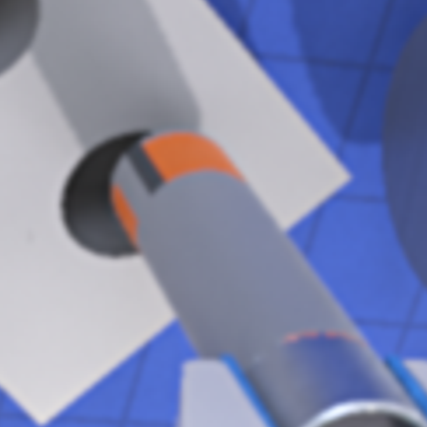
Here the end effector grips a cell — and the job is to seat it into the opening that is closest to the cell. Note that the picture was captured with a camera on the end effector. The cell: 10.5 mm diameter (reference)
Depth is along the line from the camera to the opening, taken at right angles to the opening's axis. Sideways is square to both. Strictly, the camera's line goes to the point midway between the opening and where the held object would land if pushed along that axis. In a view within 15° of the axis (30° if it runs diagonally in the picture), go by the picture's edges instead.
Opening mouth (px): (129, 195)
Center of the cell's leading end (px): (170, 182)
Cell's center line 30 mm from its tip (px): (287, 361)
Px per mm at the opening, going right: 11.5
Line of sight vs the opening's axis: 35.0 degrees
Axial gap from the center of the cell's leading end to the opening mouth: 2.4 mm
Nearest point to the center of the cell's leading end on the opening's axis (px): (139, 208)
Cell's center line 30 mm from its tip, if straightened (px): (336, 370)
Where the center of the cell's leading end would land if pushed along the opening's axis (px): (160, 170)
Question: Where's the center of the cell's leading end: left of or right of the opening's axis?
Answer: Right
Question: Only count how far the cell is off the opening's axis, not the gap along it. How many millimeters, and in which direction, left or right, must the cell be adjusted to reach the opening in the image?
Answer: 3.5 mm, left
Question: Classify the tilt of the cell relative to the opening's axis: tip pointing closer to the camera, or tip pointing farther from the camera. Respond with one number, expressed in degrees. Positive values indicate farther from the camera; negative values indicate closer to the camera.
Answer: 5.9
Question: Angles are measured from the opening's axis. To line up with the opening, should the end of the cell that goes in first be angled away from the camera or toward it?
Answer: toward
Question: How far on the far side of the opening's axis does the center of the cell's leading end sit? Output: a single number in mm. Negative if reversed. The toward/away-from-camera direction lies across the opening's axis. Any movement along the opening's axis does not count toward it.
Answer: -0.1
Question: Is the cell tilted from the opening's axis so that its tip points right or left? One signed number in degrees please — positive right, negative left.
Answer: 4.4
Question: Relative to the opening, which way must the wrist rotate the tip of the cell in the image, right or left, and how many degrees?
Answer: Left, 4.4 degrees
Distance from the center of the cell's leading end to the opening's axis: 3.5 mm
